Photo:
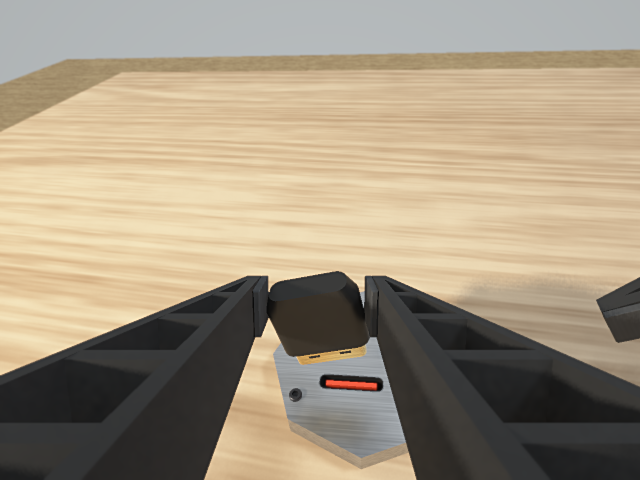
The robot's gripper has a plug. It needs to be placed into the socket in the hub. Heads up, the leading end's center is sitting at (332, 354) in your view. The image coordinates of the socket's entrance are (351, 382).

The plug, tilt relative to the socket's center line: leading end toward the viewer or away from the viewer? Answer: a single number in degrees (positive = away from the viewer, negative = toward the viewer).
-2

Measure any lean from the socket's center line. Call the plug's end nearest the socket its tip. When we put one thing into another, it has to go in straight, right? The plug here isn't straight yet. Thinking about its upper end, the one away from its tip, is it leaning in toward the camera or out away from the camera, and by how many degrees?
Out away from the camera, 2 degrees.

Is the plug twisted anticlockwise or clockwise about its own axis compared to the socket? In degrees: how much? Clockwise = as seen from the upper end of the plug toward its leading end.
6 degrees anticlockwise

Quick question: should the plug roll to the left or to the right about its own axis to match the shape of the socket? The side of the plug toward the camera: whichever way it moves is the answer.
Left

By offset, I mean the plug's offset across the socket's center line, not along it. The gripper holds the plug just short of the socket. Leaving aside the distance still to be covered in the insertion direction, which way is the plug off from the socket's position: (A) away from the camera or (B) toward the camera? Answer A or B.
B

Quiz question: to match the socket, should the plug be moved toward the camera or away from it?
Away from it

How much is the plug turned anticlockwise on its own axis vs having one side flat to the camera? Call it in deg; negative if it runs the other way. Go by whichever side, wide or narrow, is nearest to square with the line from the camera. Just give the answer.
-16

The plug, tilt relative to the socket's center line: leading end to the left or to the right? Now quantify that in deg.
10 degrees right

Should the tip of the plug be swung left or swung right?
It should be swung left.
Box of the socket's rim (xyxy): [319, 374, 383, 391]
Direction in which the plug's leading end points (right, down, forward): [0.24, 0.77, 0.59]

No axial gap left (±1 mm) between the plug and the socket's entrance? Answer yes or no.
No
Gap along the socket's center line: 23.6 mm
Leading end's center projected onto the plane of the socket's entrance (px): (335, 387)
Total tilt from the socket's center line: 10 degrees
